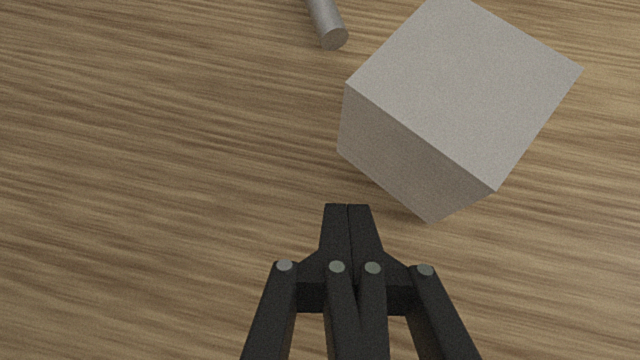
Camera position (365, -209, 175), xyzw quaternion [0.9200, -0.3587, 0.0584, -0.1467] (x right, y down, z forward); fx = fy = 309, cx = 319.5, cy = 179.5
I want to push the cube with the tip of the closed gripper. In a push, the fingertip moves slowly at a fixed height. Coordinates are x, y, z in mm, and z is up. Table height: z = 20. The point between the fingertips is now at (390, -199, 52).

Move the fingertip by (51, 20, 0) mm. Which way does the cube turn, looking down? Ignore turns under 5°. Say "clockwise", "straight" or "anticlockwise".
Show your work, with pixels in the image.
The push goes from (345, 217) to (395, 109).
In the image, it goes mostly up.
The center of mass is at (435, 118).
The push's line passes left of the center of mass.
Pushing up, left of the center of mass, turns it clockwise.
Answer: clockwise

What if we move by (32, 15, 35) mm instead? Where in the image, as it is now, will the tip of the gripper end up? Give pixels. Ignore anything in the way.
(391, 98)

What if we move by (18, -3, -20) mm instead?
(372, 205)

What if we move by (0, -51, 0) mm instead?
(442, 318)
